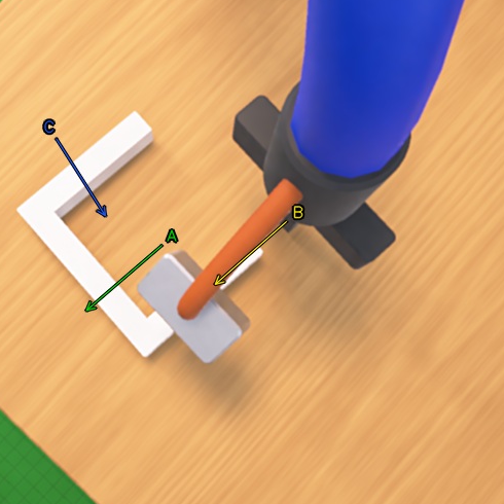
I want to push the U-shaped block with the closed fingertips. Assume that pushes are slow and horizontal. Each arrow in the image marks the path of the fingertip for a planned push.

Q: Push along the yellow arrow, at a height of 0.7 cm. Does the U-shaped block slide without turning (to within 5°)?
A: No.
